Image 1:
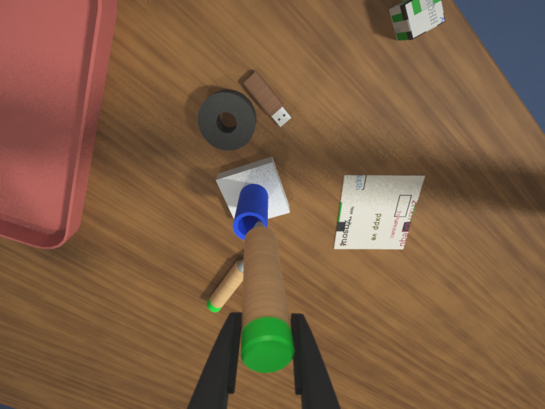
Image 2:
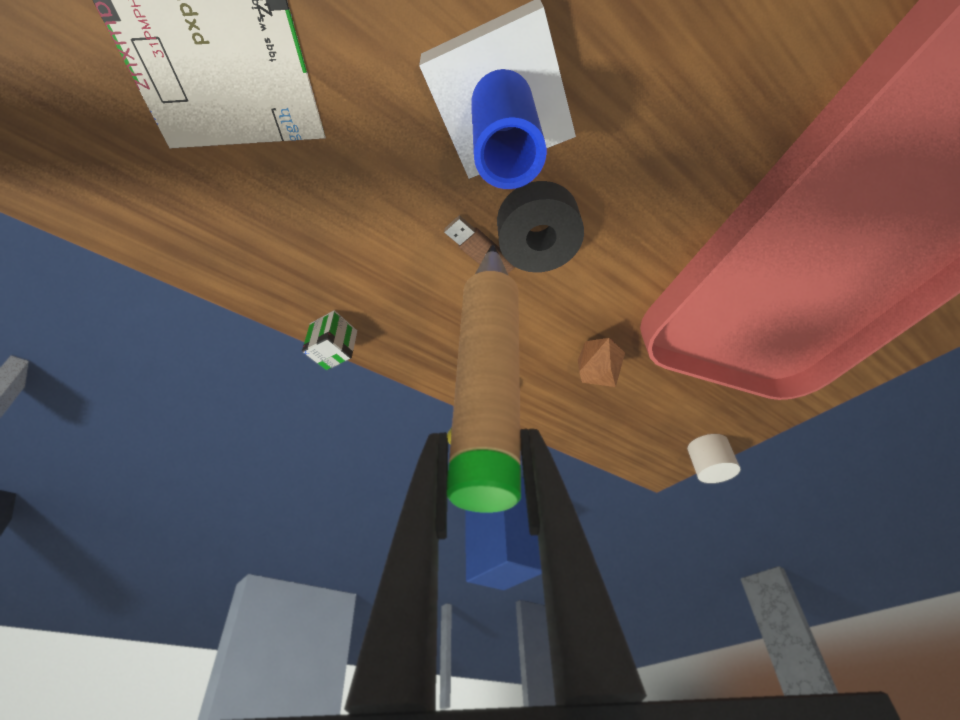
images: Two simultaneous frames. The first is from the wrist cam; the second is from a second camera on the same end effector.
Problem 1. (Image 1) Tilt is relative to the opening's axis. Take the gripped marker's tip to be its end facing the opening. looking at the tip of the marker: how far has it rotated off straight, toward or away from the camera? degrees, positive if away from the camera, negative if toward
+5°
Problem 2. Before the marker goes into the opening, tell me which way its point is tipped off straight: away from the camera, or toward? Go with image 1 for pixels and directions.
Away
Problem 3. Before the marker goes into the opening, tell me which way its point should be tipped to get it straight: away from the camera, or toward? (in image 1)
Toward
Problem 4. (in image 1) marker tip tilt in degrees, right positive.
-4
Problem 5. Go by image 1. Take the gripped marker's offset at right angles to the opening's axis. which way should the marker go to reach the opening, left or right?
left
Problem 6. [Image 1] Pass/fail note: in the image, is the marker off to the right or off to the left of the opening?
Off to the right
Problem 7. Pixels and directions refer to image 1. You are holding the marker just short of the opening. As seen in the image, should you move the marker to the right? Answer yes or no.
No
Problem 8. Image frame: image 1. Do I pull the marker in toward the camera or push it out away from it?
Push it out away from the camera, 22.6 mm.
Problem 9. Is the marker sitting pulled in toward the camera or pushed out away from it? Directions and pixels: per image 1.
Pulled in toward the camera, 22.6 mm.
